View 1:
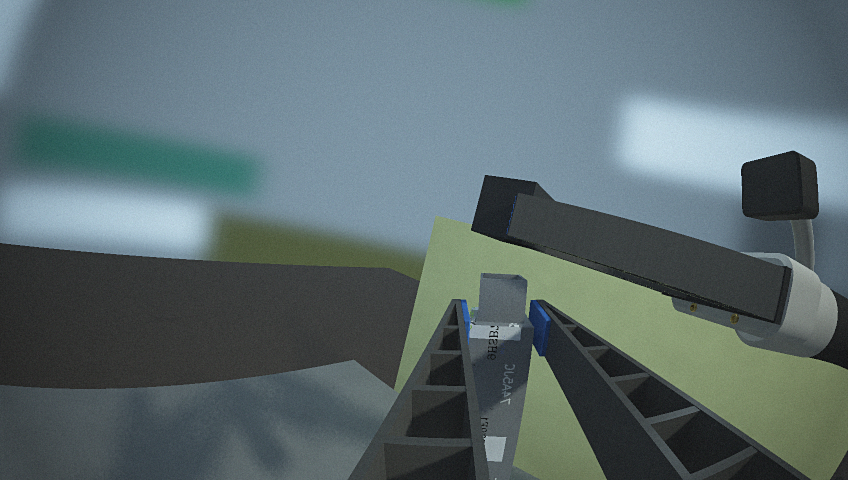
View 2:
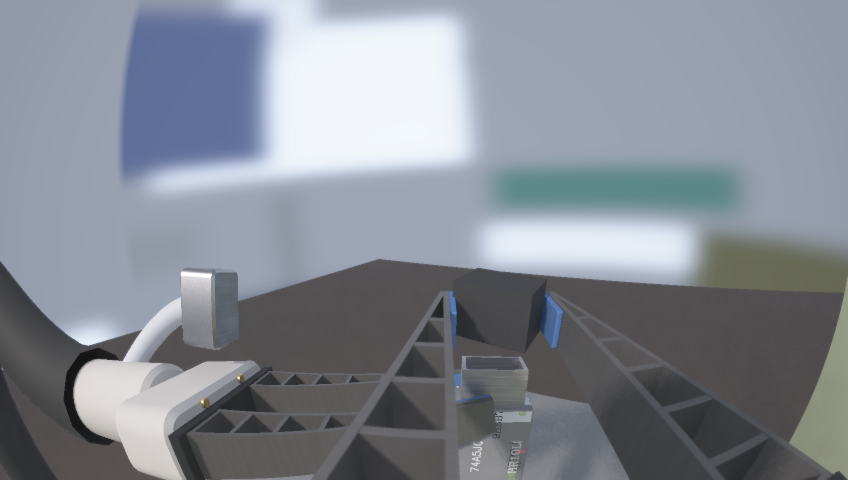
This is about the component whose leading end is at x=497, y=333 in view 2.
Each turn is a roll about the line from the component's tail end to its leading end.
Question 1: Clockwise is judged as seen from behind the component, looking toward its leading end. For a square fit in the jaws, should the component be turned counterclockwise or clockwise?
counterclockwise

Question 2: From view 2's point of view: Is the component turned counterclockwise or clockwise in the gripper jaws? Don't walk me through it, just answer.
clockwise

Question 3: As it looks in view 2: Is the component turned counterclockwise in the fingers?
no

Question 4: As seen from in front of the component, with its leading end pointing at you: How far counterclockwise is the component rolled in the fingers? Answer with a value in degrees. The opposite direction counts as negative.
31

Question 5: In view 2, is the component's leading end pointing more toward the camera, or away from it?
away
